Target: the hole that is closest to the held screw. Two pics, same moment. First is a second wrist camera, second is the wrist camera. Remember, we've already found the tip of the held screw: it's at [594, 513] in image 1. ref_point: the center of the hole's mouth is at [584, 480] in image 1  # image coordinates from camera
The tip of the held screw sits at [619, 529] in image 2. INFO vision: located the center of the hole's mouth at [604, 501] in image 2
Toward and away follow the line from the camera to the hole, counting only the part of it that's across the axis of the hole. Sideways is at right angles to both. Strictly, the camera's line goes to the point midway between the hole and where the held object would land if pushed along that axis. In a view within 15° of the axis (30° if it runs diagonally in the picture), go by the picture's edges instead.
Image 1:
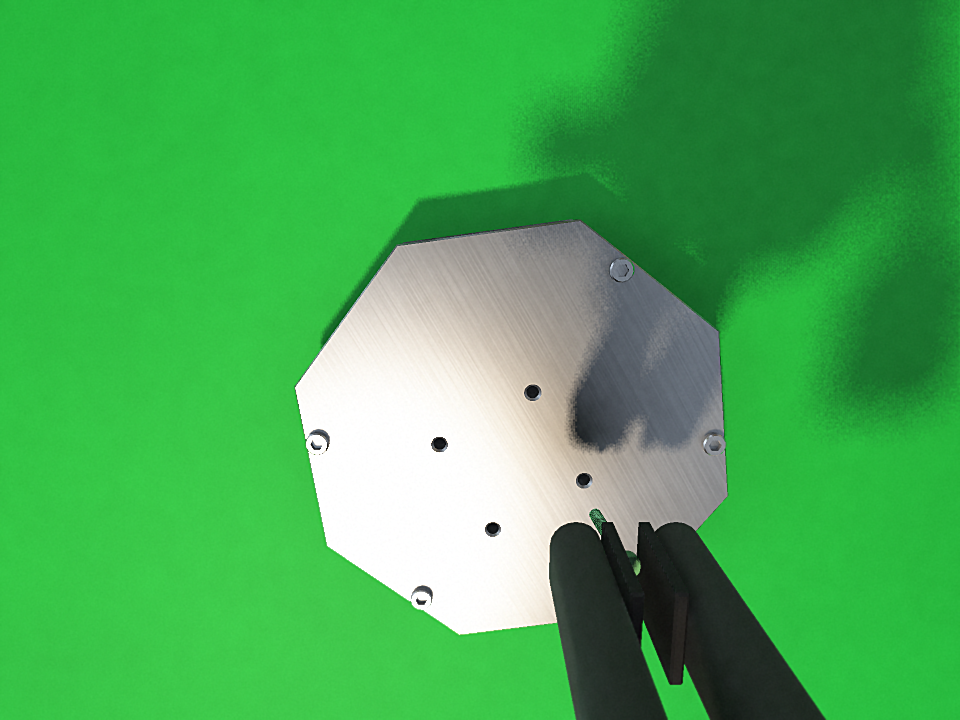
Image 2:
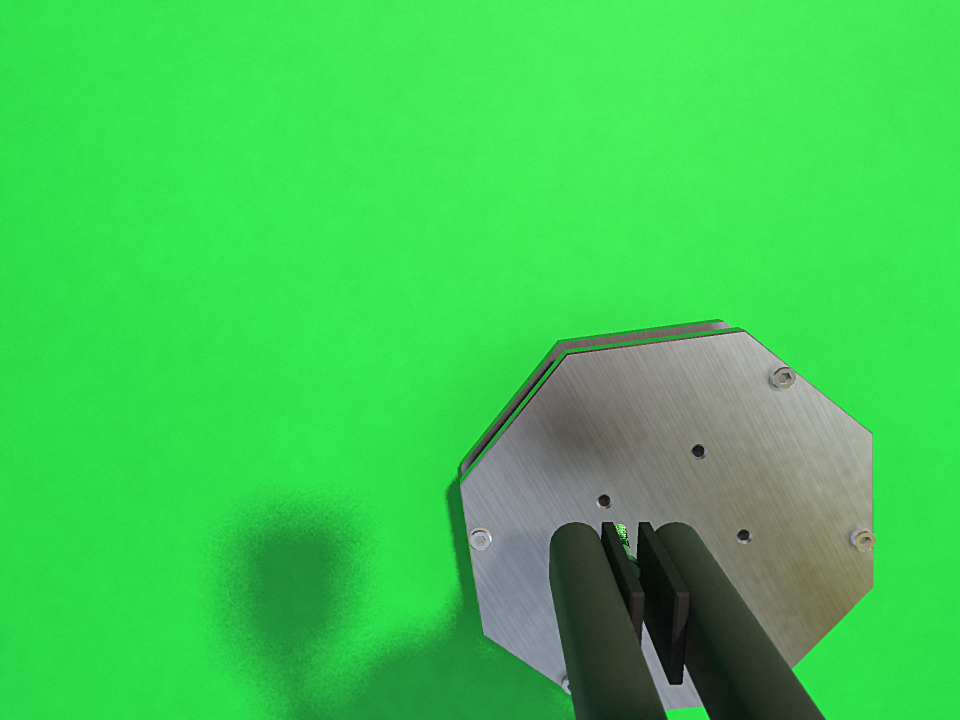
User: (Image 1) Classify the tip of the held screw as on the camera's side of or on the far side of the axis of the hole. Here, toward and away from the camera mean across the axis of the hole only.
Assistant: Far side
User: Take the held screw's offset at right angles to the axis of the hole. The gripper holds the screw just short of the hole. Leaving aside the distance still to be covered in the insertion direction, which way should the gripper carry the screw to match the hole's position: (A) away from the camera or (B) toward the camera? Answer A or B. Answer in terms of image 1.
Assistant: B
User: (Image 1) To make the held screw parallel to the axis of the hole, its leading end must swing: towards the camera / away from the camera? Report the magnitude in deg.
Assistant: Away, 7.3°
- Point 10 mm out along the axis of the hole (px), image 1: [590, 496]
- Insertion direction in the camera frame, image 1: [0.00, -0.22, 0.98]
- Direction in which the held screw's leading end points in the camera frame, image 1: [-0.15, -0.29, 0.95]
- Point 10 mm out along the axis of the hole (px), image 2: [612, 518]
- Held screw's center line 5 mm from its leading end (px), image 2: [621, 538]
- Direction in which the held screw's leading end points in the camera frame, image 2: [0.15, -0.14, 0.98]
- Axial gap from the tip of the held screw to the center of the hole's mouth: 17.8 mm
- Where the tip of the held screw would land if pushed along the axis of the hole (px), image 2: [605, 498]
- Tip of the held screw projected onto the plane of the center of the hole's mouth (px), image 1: [583, 484]
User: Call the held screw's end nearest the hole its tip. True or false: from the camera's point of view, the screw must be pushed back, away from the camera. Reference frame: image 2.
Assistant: True
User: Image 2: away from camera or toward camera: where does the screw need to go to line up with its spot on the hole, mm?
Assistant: away from camera, 0.7 mm
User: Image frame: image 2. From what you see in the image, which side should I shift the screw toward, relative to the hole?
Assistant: The left
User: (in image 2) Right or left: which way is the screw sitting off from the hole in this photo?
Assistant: right
